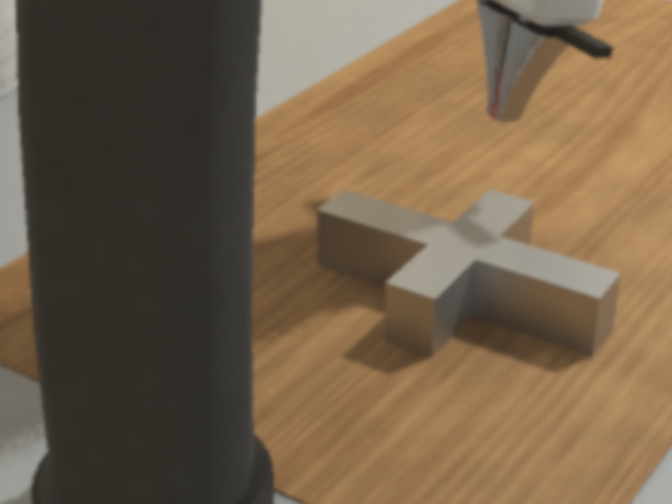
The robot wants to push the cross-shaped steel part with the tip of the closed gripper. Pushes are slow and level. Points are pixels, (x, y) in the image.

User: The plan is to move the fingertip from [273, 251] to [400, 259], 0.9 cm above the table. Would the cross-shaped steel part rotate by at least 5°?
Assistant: Yes
